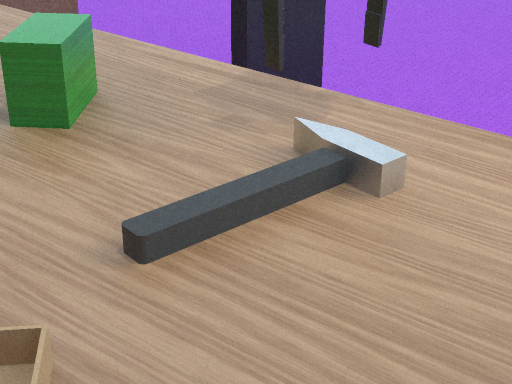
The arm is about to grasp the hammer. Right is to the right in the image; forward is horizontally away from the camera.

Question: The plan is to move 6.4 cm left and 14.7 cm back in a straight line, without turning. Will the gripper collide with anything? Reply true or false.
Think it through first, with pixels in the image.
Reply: Path of the gripper's tip: (325, 56) to (241, 127)
Height above the table: 5.4 cm to 5.4 cm
Nothing is in the way.
Answer: false
